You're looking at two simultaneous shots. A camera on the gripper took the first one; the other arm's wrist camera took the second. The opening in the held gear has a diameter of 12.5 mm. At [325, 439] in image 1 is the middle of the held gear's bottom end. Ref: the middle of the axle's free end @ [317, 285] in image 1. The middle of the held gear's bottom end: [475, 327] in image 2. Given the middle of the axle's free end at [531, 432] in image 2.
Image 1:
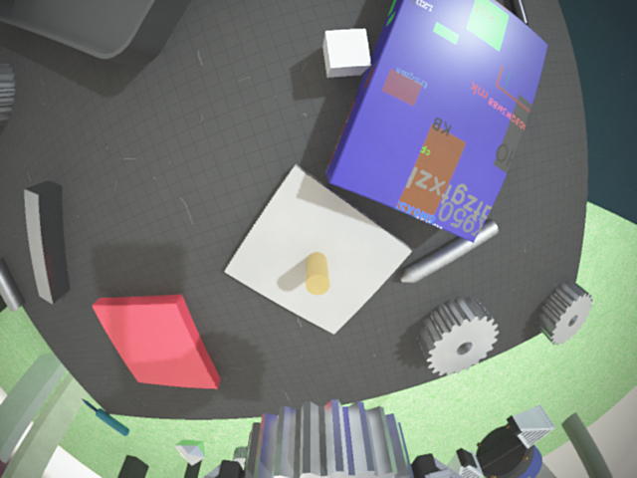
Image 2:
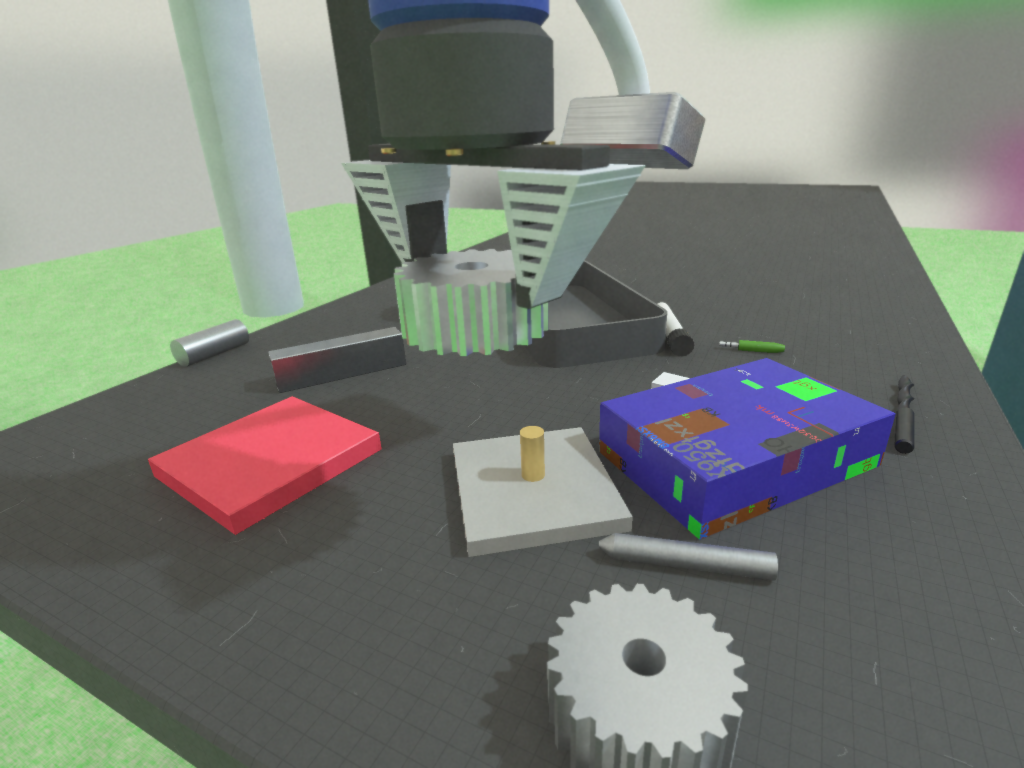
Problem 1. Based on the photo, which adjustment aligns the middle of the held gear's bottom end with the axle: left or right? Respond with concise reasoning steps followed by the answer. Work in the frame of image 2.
Leading end at [475, 327], axle at [531, 432]
Gap along the axis ≈ 61.2 mm
Pushed straight on, it lands at [485, 461]
Its miss has a component of 47.6 px left
Scale that way ≈ 2.23 px/mm
Offset = 47.6 / 2.23 = 21.3 mm
So: right

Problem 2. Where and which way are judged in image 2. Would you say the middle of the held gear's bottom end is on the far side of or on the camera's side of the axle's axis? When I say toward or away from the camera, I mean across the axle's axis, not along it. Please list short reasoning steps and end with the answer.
Image 2: leading end at [475, 327], axle at [531, 432]
Image 1: leading end at [325, 439], axle at [317, 285]
Let g be the gap along the axis, d the offset away from image 2's camera, and s the offset to the right in image 2
s ≈ -21.4 mm
In image 2 it looks 40.4 mm out along the axis: 0.86 g + 0.51 d + 0.02 s = 40.4
In image 1 it looks 59.2 mm out along the axis: 0.53 g - 0.61 d - 0.58 s = 59.2
Solving: g = 61.3 mm, d = -23.4 mm
So: camera's side

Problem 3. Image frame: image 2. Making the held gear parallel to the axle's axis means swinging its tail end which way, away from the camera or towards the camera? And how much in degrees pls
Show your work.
If it were straight, the held gear would be seen about 70° from end-on
It's seen about 70° from end-on
Its tail end leans 70 - 70 = 0°
So: 0°
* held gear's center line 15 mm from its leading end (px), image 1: [327, 474]
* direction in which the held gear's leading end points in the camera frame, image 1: [0.00, -0.37, 0.93]
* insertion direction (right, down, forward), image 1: [0.00, -0.37, 0.93]
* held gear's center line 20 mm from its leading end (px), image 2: [472, 276]
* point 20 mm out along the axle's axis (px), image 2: [530, 393]
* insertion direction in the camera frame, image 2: [0.03, 0.90, 0.42]
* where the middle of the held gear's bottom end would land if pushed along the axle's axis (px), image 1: [320, 335]

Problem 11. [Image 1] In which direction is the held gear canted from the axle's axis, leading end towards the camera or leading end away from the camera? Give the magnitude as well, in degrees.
0°

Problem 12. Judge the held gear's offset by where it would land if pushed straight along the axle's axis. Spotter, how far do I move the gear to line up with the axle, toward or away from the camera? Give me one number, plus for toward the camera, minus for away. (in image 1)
+31.5 mm

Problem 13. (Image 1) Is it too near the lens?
No
